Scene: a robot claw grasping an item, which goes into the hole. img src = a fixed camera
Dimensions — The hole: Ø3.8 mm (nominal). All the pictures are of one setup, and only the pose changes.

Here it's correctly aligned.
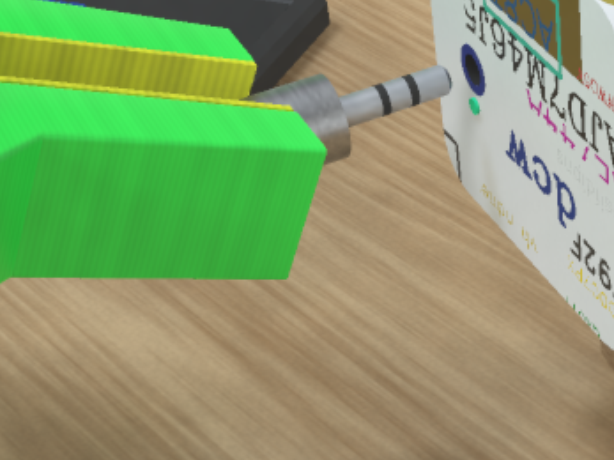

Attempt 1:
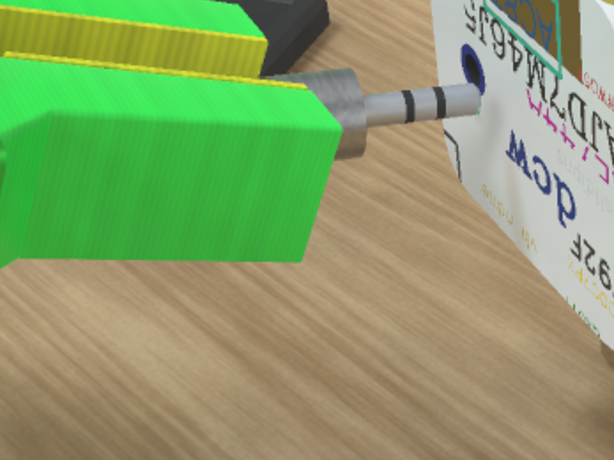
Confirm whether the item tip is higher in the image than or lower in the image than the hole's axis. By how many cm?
lower, 0.31 cm
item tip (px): [477, 98]
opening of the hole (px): [473, 69]

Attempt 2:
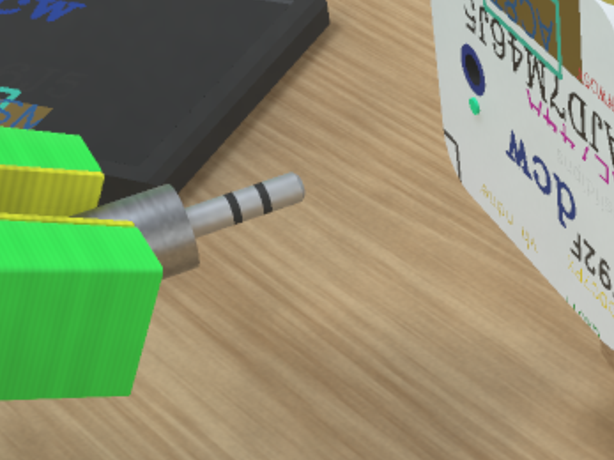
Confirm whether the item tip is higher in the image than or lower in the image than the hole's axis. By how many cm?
lower, 0.61 cm
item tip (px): [300, 185]
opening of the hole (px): [473, 69]

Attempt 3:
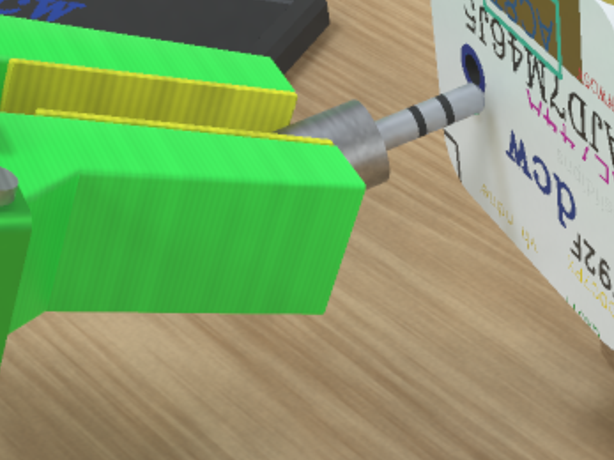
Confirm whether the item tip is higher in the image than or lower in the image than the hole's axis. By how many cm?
lower, 0.29 cm
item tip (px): [479, 95]
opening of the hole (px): [473, 69]

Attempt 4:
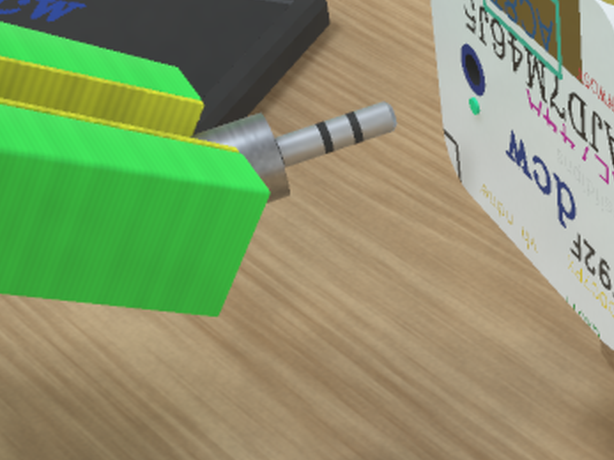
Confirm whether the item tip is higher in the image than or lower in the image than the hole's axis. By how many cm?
lower, 0.19 cm
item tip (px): [392, 114]
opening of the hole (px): [473, 69]

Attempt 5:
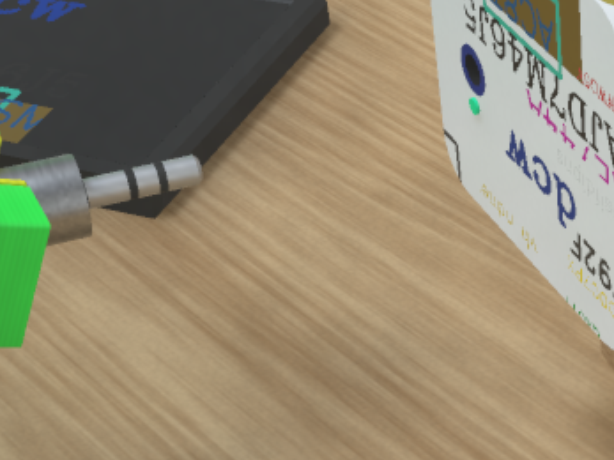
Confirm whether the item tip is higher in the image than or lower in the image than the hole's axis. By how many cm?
lower, 0.09 cm
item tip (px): [199, 168]
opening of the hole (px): [473, 69]

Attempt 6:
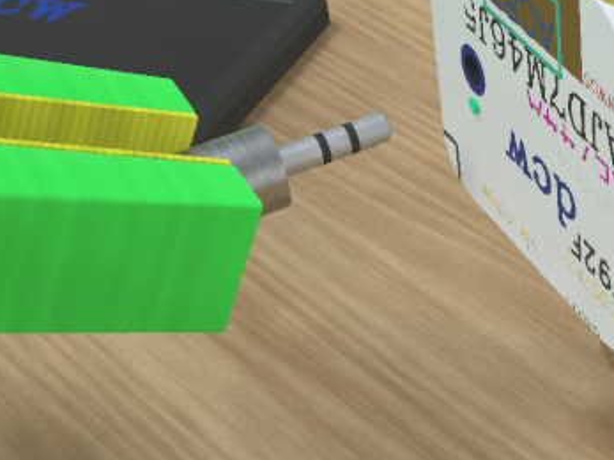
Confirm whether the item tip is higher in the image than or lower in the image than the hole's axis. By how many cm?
lower, 0.28 cm
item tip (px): [387, 125]
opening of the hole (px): [473, 69]
